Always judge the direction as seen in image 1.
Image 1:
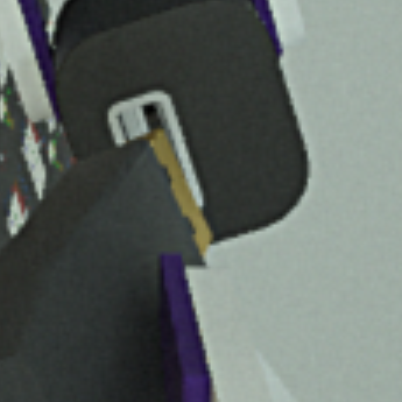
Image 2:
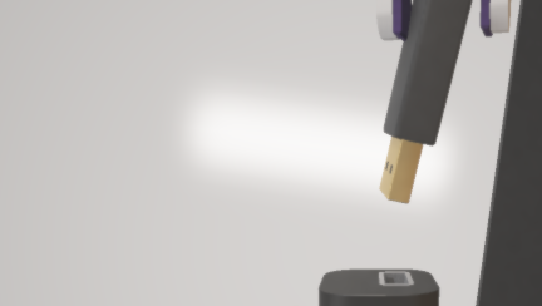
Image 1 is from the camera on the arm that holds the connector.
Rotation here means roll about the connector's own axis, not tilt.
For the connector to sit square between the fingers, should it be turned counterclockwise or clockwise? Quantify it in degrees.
24° clockwise
